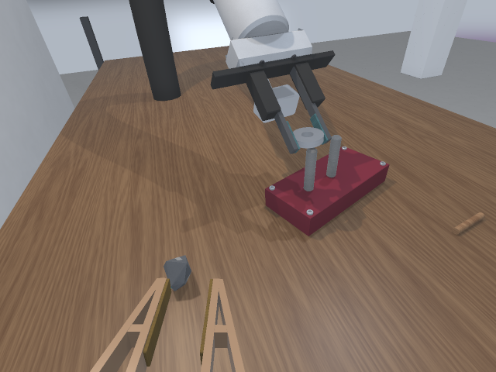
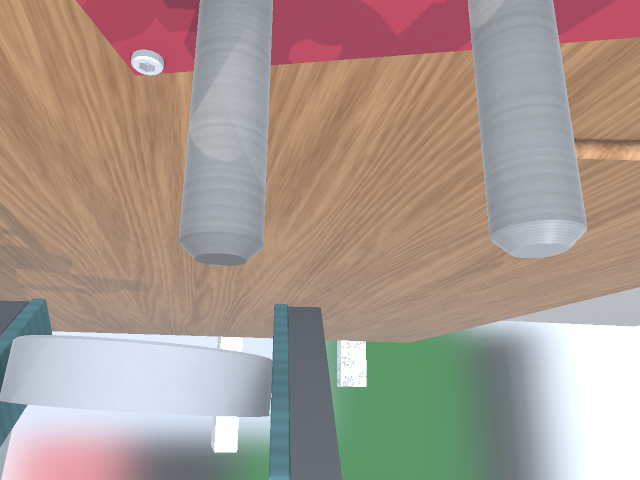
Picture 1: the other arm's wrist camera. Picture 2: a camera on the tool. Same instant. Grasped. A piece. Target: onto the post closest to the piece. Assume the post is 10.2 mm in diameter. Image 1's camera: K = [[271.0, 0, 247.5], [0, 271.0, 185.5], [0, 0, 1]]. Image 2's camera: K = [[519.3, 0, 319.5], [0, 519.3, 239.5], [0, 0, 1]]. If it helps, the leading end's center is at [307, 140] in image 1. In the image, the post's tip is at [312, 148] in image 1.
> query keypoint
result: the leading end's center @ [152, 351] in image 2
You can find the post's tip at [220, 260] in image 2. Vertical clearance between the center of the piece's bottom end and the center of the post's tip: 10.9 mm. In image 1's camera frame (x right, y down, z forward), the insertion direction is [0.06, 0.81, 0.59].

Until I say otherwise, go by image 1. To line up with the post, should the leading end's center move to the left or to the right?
Right
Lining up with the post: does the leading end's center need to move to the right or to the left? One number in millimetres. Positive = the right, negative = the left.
5
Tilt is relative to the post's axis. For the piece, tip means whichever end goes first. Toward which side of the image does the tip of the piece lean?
Right
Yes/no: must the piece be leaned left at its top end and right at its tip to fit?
no
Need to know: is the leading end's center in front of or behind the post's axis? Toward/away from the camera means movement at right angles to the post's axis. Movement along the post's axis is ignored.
In front
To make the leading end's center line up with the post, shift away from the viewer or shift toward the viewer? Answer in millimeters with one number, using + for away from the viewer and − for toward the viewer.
6
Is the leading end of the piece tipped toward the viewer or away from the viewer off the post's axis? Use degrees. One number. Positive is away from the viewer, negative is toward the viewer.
2
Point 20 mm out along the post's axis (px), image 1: [313, 128]
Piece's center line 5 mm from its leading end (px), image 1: [307, 135]
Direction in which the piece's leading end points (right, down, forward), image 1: [0.11, 0.79, 0.61]
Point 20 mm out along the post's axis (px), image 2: [209, 435]
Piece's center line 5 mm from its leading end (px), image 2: [145, 395]
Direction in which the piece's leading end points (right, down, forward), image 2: [0.06, -0.95, 0.29]
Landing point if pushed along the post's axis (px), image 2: [161, 261]
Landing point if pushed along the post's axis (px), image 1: [306, 151]
